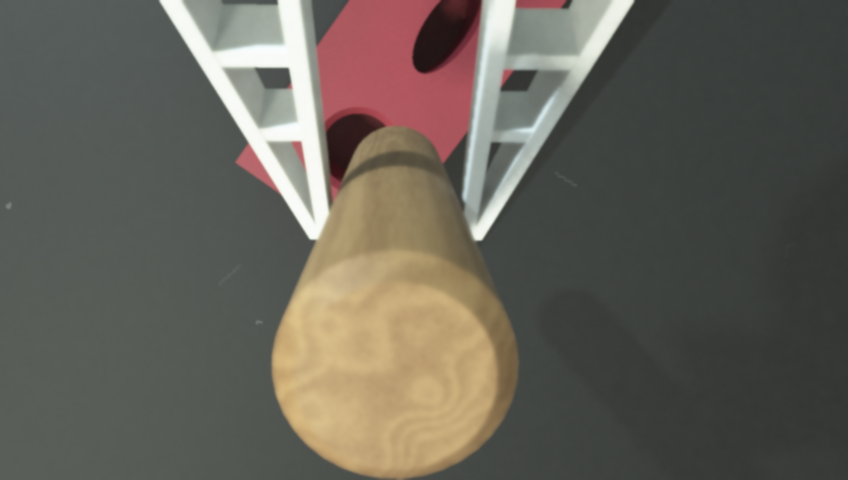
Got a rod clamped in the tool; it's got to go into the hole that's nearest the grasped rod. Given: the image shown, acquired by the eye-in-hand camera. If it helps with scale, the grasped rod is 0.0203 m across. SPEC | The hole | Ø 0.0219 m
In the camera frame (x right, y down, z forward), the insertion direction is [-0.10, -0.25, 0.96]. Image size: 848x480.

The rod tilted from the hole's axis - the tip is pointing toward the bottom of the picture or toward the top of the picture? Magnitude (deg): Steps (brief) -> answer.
Tip at (396, 170)
50 mm back along its center line: (396, 217)
If it were straight, that would be at (417, 218)
The difference has a component of 1.0 px toward the top of the picture
At about 6.12 px/mm, that's 1.0 / 6.12 = 0.2 mm
Its tail end leans asin(0.2 / 50) = 0° that way
Answer: 0 degrees
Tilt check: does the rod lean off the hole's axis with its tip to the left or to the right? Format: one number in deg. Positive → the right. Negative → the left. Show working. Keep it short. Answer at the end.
Tip at (396, 170)
50 mm back along its center line: (396, 217)
If it were straight, that would be at (417, 218)
The difference has a component of 21.3 px to the left
At about 6.24 px/mm, that's 21.3 / 6.24 = 3.4 mm
Its tail end leans asin(3.4 / 50) = 4° that way, so its tip points to the right
Answer: 4
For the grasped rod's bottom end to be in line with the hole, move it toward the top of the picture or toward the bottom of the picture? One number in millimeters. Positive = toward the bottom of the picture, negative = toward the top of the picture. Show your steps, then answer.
Tip at (396, 170), hole at (358, 151)
Gap along the axis ≈ 52.2 mm
Pushed straight in, it lands at (384, 143)
Its miss has a component of 8.0 px toward the top of the picture
Scale that way ≈ 3.41 px/mm
Offset = 8.0 / 3.41 = 2.3 mm
Answer: 2.3
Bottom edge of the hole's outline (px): (359, 188)
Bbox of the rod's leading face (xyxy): [360, 134, 432, 205]
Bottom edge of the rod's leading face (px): (396, 205)
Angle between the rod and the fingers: 48 degrees
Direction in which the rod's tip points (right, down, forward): [-0.03, -0.25, 0.97]
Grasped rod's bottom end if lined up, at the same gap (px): (362, 181)
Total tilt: 4 degrees
